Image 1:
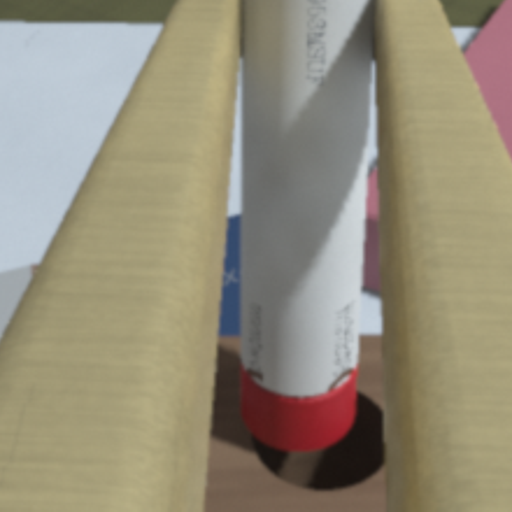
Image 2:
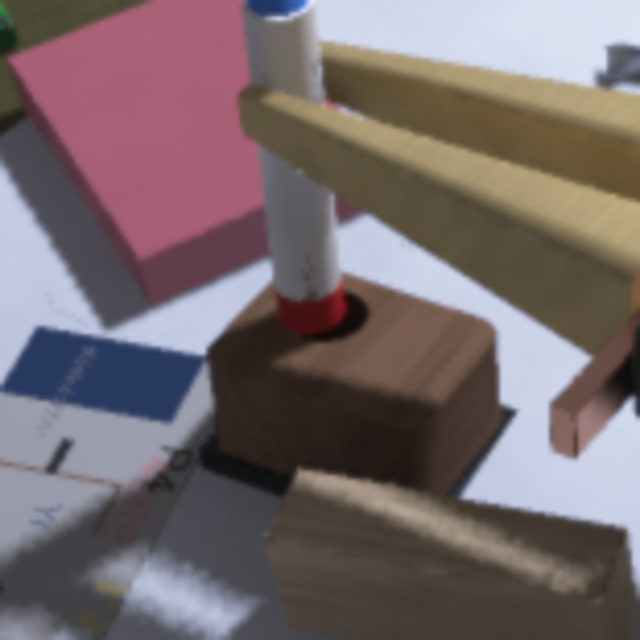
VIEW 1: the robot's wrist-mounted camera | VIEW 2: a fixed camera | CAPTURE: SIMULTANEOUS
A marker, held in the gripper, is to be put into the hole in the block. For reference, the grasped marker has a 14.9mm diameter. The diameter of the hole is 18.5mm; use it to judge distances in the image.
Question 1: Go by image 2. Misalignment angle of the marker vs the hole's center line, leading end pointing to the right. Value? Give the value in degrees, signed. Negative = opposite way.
0.0

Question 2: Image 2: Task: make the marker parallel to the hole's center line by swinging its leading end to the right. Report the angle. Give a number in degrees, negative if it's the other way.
0.0

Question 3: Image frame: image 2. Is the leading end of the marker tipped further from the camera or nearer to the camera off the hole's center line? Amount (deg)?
0.0 degrees

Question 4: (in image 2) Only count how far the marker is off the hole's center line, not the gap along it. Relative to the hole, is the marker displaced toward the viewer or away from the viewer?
Toward the viewer

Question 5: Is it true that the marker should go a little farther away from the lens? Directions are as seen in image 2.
Yes

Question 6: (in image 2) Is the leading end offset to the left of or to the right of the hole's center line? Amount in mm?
3.6 mm left

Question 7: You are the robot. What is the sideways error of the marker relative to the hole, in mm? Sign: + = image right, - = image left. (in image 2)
-3.6 mm

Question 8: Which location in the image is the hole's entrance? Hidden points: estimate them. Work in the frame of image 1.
[321, 434]

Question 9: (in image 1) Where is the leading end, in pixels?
[297, 412]

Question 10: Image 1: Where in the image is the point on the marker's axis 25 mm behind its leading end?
[301, 267]

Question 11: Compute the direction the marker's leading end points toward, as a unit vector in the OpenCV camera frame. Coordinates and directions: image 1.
[0.00, 0.86, 0.51]

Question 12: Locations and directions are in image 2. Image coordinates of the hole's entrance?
[327, 315]

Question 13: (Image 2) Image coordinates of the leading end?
[311, 315]

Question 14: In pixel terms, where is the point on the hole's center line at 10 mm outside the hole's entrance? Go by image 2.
[324, 281]

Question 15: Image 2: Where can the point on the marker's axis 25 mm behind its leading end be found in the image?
[302, 229]

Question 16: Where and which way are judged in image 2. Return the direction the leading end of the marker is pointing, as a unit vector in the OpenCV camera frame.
[-0.06, 0.79, 0.61]

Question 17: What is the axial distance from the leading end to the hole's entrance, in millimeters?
1.6

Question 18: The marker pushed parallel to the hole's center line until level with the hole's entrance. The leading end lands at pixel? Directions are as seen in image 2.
[311, 320]

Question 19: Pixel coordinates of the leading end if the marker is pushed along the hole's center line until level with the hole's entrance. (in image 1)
[297, 421]

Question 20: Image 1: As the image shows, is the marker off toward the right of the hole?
No

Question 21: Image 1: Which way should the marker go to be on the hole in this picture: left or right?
right
